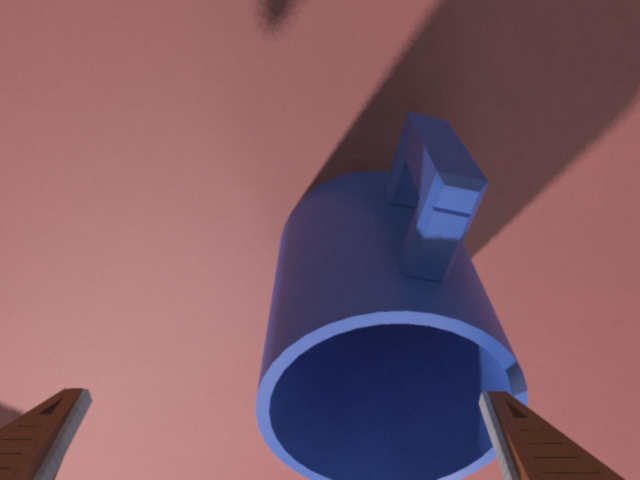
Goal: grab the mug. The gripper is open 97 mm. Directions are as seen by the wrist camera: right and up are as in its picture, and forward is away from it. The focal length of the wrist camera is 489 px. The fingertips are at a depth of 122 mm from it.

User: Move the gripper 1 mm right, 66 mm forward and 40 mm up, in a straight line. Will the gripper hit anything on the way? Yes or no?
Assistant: Yes

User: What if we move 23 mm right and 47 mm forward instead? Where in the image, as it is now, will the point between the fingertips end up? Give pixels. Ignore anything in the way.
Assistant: (360, 352)

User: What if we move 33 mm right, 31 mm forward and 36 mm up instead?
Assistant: (398, 248)

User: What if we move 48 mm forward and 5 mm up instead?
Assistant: (294, 337)

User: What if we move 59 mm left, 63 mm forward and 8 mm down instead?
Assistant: (140, 362)

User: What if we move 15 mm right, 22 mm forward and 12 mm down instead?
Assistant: (341, 410)
